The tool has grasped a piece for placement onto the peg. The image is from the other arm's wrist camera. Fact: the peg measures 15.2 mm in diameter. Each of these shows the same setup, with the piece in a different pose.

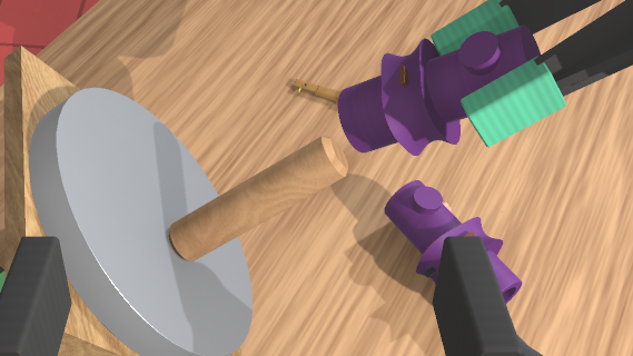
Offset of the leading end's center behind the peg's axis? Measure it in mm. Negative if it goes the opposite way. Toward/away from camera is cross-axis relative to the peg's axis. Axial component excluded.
18.6
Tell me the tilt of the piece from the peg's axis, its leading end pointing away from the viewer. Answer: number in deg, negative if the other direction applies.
14
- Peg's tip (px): [339, 153]

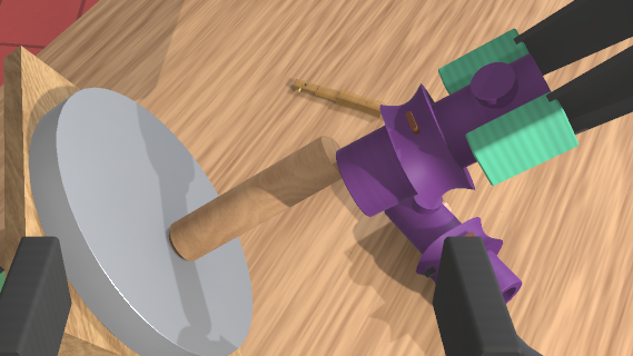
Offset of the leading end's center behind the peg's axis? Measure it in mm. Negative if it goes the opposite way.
-11.4
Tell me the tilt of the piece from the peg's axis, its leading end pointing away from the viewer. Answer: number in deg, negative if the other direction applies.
-1
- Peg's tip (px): [339, 153]

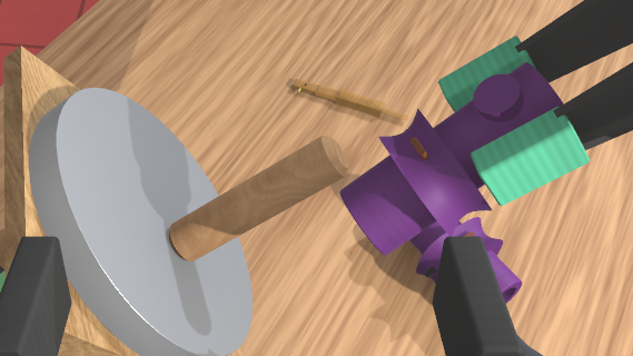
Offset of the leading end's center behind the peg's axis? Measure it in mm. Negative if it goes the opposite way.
-26.1
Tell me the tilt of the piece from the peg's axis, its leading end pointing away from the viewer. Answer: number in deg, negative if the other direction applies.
-7
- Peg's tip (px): [339, 153]

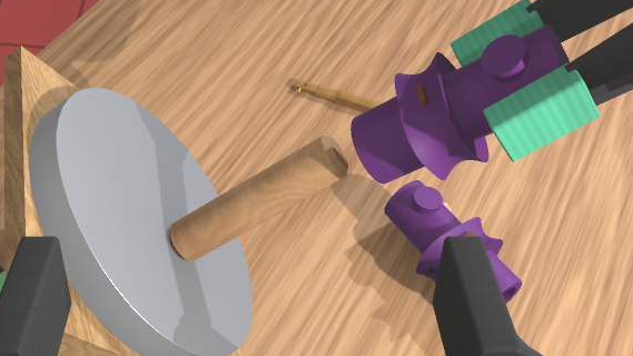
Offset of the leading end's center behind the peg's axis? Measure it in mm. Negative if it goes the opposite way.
-4.2
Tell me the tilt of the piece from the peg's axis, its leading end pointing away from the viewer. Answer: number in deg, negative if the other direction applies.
10
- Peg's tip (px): [339, 153]

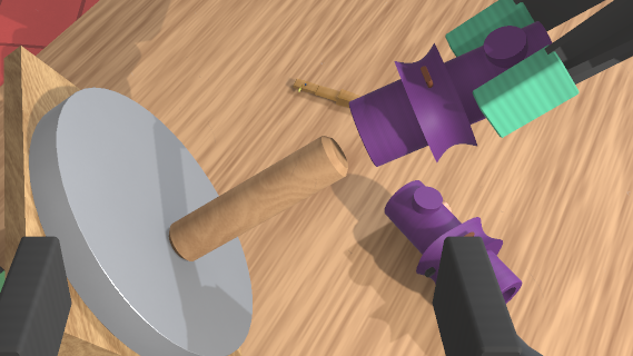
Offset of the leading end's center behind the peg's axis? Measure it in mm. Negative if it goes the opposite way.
4.5
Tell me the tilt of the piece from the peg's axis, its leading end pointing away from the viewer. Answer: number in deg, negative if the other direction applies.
-6
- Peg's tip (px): [339, 153]

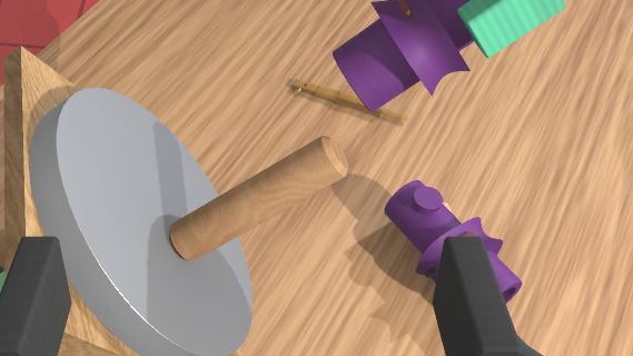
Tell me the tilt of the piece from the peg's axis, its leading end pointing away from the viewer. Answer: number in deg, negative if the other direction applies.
-4
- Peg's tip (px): [339, 153]

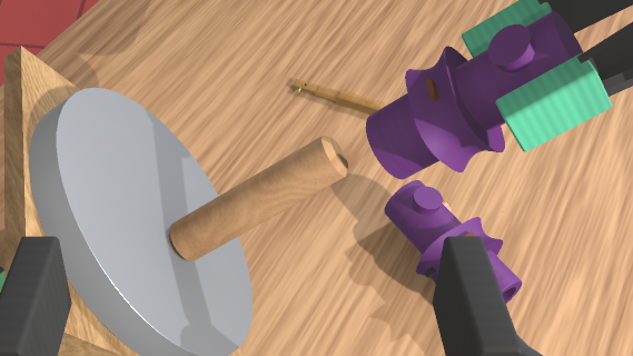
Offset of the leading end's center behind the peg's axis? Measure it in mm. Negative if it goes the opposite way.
0.6
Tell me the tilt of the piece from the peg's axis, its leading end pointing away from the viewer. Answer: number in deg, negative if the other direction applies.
14
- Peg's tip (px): [339, 153]

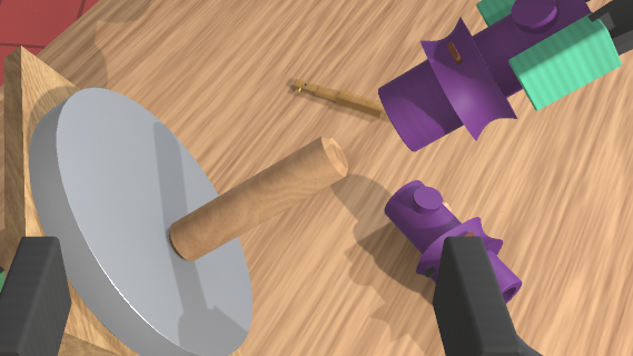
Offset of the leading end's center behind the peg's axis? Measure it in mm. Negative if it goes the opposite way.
0.0
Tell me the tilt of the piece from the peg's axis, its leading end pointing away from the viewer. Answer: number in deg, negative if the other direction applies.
0
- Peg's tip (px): [339, 153]
